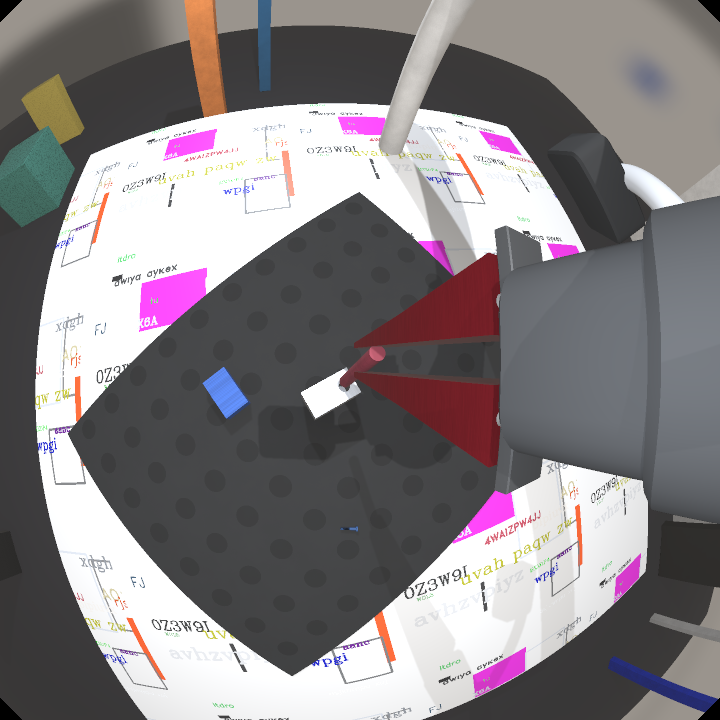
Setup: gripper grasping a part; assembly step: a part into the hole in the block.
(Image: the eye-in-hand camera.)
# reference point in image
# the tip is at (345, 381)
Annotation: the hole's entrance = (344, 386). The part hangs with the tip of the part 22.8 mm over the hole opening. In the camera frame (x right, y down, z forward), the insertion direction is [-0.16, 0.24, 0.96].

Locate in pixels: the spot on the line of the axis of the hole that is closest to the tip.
(347, 382)
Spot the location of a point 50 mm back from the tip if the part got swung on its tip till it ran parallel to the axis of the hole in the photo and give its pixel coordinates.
(353, 368)
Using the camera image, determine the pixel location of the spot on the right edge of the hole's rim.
(349, 386)
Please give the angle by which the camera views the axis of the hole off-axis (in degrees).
11°
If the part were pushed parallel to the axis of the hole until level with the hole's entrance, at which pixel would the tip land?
(342, 385)
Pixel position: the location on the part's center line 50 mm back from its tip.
(361, 366)
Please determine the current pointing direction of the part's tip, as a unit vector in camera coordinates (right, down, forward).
[-0.27, 0.26, 0.93]
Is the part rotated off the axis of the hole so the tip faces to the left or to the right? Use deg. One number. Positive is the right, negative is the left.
-6
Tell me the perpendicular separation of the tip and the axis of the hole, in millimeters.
2 mm
